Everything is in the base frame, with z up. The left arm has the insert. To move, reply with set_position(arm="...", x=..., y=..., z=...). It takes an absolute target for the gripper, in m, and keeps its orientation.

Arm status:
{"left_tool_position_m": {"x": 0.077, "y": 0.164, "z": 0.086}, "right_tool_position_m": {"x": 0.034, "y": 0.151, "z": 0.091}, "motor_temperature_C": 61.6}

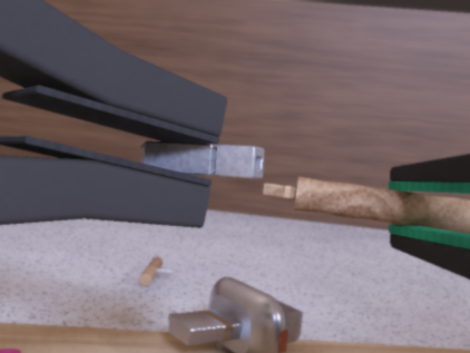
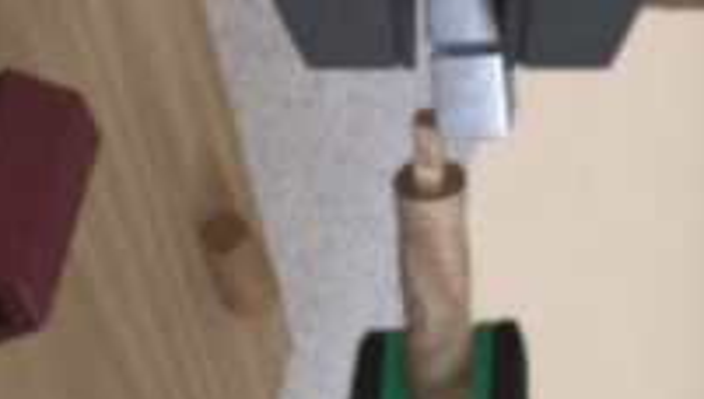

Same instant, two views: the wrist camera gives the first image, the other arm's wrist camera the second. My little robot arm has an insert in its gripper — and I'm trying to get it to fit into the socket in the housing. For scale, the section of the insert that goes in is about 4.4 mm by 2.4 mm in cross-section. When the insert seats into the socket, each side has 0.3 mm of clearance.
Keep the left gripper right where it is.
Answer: set_position(arm="left", x=0.077, y=0.164, z=0.086)
